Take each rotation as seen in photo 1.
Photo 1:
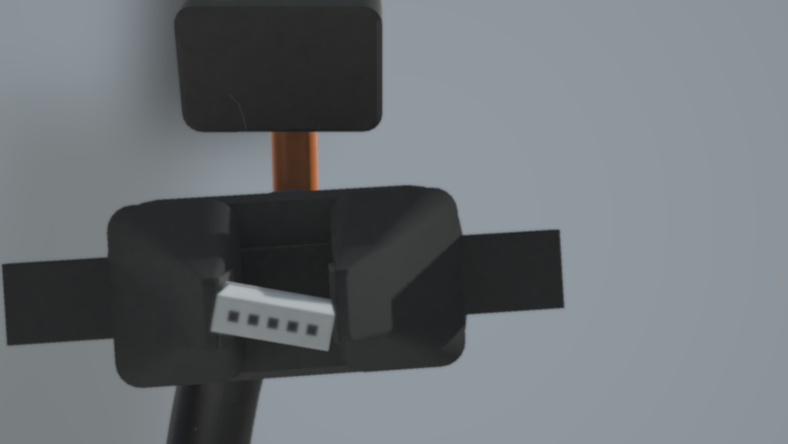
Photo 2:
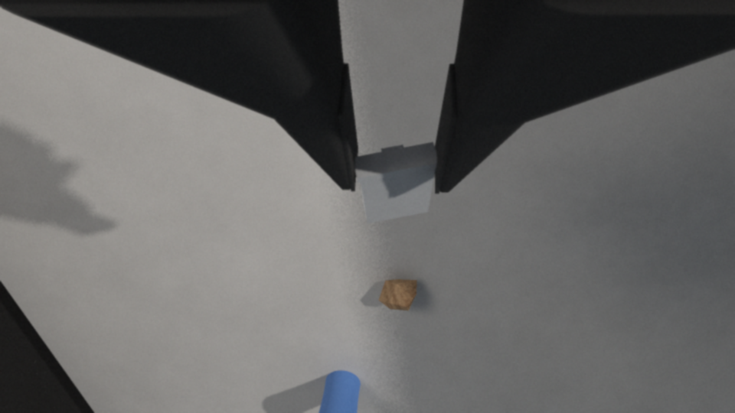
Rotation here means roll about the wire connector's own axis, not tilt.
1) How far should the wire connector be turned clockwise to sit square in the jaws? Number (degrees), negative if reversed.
-14

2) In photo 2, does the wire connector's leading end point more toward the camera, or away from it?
away

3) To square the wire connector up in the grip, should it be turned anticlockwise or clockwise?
anticlockwise
